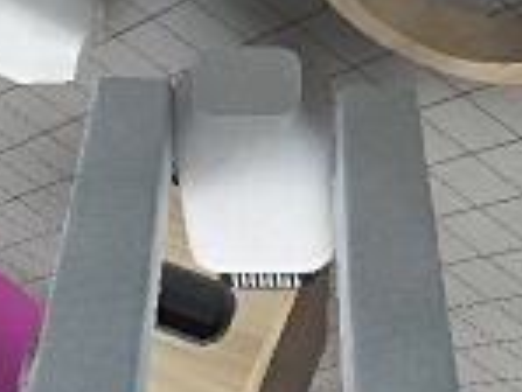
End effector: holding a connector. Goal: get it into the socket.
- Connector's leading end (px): (267, 262)
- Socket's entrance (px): (180, 302)
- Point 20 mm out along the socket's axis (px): (170, 234)
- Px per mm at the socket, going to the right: 8.0
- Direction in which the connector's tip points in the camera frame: [0.06, 0.67, 0.74]
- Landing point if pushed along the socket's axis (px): (269, 296)
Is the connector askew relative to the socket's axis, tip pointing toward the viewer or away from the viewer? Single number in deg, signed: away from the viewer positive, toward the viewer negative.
-4
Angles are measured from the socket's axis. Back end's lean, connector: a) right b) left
b
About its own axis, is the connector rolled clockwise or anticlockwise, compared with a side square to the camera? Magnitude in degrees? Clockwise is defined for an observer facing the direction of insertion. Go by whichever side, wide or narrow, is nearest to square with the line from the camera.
Clockwise, 7°
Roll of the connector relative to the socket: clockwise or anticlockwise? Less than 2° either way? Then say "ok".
Anticlockwise
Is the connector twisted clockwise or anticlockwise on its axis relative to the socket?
Anticlockwise
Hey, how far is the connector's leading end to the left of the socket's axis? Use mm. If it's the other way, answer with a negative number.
-11.2
